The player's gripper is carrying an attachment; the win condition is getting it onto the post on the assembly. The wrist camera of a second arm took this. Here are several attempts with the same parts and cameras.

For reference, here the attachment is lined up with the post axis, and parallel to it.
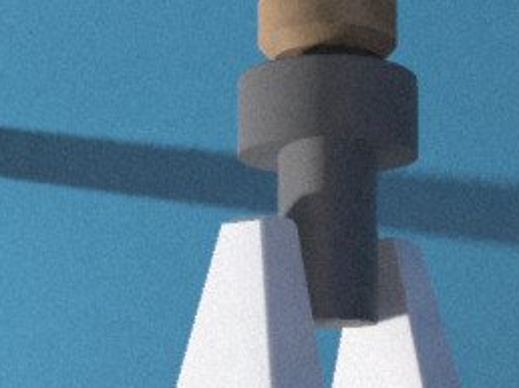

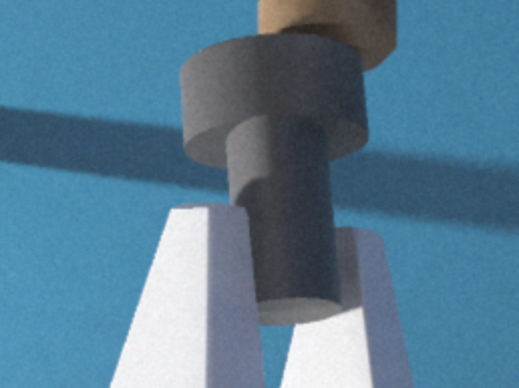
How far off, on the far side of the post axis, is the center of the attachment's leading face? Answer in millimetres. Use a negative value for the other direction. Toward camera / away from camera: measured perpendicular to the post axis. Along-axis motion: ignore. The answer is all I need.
-2.3
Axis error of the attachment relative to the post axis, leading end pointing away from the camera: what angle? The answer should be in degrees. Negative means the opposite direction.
4.2
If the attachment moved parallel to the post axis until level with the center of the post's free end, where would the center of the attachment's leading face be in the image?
(271, 55)

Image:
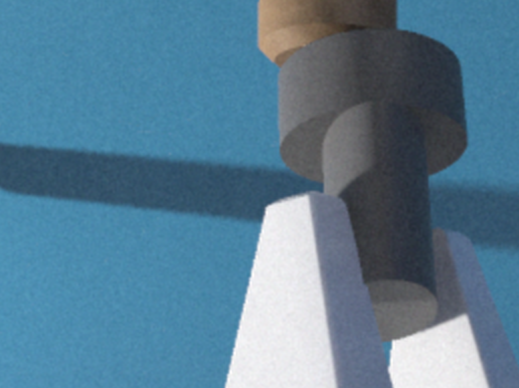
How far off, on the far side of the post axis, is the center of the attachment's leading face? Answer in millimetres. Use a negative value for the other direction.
-2.4
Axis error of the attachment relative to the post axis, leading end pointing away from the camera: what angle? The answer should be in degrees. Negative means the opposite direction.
13.6
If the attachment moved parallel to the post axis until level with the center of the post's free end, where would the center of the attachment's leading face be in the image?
(369, 55)

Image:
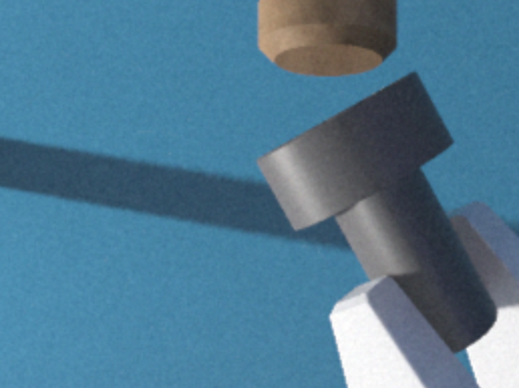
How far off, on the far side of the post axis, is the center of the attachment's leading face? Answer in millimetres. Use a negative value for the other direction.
-2.0
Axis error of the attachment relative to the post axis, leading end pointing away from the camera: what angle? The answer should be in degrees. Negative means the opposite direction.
-14.2
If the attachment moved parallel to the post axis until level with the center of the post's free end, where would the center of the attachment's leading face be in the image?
(334, 56)

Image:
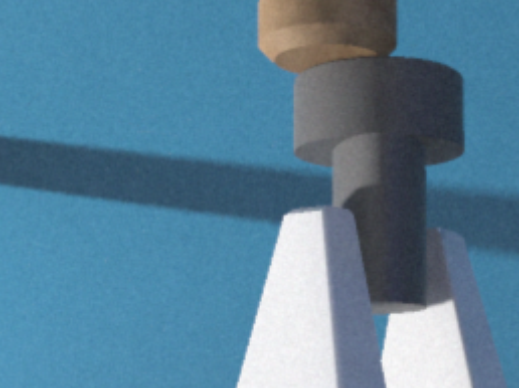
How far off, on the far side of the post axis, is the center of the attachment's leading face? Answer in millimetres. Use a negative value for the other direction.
8.8
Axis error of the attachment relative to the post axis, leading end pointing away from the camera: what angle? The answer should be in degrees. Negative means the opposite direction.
0.0
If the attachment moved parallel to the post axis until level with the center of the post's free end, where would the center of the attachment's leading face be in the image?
(378, 79)

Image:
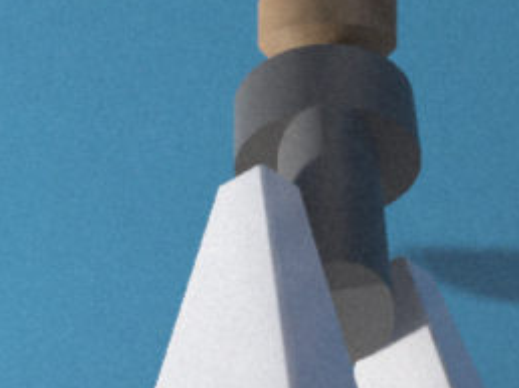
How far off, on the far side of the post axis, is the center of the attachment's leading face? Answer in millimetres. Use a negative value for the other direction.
-0.2
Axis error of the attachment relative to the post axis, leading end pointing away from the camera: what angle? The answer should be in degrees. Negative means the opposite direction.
25.7
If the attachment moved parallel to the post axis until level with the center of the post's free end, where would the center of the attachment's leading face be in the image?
(323, 60)

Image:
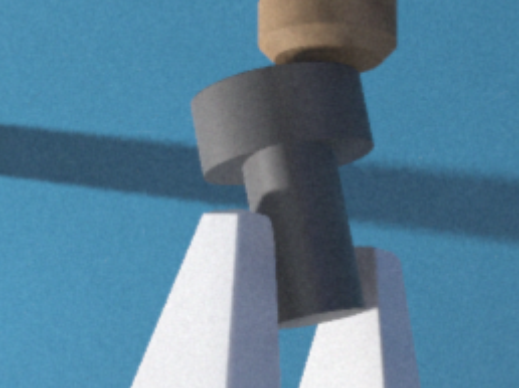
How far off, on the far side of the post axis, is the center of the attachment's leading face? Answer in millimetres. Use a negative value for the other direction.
5.8
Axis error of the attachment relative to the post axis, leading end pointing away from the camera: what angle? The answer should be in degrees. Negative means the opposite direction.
0.3
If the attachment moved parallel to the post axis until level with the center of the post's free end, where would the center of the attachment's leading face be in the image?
(275, 73)
